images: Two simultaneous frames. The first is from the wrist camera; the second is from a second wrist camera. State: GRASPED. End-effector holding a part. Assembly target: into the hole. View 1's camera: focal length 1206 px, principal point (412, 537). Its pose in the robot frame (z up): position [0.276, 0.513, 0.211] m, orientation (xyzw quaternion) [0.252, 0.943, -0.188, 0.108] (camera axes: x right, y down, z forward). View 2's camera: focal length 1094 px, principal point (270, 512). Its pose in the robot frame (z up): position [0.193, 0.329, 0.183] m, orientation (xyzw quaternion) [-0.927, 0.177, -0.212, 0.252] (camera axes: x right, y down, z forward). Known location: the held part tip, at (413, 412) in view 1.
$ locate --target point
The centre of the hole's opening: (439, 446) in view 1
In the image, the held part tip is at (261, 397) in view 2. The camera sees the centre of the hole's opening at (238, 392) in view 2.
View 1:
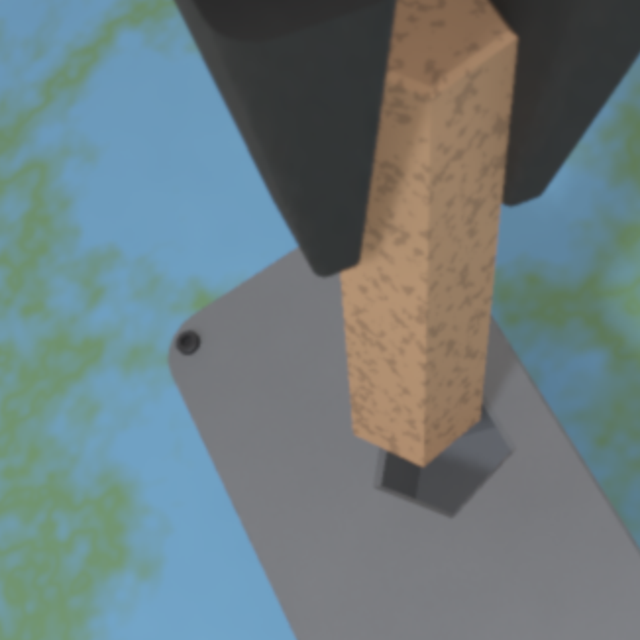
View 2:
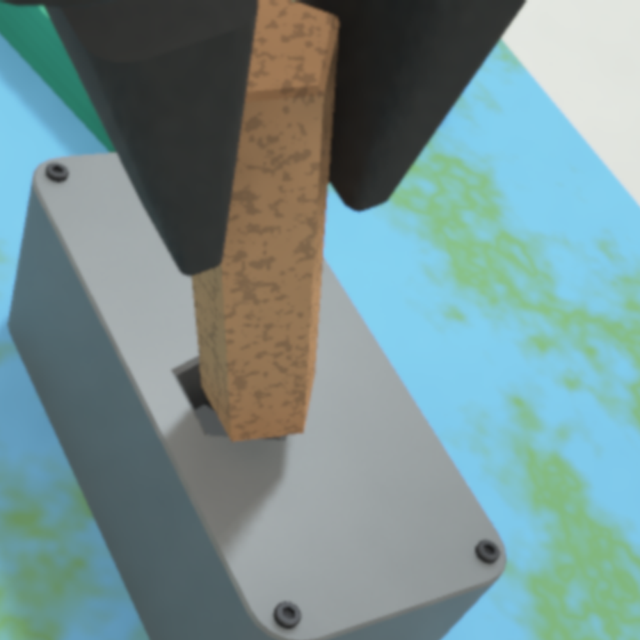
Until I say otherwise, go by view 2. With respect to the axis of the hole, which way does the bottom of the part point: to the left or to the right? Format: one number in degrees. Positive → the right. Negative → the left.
14

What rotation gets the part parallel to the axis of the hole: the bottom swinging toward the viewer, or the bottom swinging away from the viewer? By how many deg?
toward, 14°

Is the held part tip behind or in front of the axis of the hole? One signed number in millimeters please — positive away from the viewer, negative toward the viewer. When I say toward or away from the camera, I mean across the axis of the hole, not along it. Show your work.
View 2: bottom at (261, 397), hole at (238, 392)
View 1: bottom at (413, 412), hole at (439, 446)
Let g be the gap along the axis, d the offset away from view 2's camera, and s the offset to the right in view 2
s ≈ 4.0 mm
In view 2 it looks 0.8 mm out along the axis: 0.69 g + 0.73 d - 0.01 s = 0.8
In view 1 it looks 6.7 mm out along the axis: 0.46 g - 0.55 d + 0.69 s = 6.7
Solving: g = 4.7 mm, d = -3.3 mm
Answer: -3.3

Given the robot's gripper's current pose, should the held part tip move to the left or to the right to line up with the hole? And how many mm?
left, 4.0 mm
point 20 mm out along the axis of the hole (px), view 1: (400, 394)
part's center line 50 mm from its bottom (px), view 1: (415, 185)
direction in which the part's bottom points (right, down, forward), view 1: [0.00, 0.45, 0.89]
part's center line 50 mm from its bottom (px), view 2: (259, 192)
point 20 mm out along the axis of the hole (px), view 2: (272, 315)
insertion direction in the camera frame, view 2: [-0.30, 0.54, 0.78]
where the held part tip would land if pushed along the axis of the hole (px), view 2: (253, 414)
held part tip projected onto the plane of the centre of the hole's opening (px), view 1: (422, 423)
